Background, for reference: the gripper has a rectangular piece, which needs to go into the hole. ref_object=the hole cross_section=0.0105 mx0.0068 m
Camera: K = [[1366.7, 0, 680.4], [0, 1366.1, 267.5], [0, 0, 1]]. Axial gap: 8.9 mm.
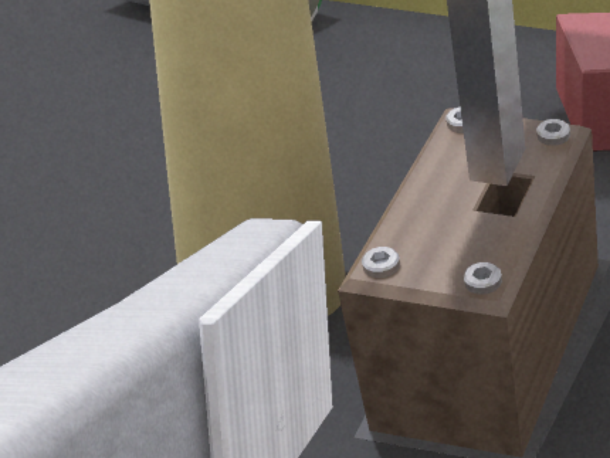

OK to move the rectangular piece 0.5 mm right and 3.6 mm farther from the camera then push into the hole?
Yes. It's already straight, so go ahead.

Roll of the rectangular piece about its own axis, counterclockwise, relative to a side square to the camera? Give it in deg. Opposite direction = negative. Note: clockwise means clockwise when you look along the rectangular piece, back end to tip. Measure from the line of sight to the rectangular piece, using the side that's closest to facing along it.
-22
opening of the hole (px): (504, 193)
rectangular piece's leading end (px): (497, 164)
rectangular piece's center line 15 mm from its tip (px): (489, 89)
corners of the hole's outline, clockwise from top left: (494, 171), (532, 177), (514, 215), (475, 209)
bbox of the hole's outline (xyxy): [475, 171, 532, 215]
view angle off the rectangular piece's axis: 53°
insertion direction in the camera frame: [0.00, 0.74, 0.67]
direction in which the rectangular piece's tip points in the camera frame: [0.00, 0.74, 0.67]
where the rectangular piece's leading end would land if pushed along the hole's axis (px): (502, 206)
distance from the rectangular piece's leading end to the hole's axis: 3.6 mm
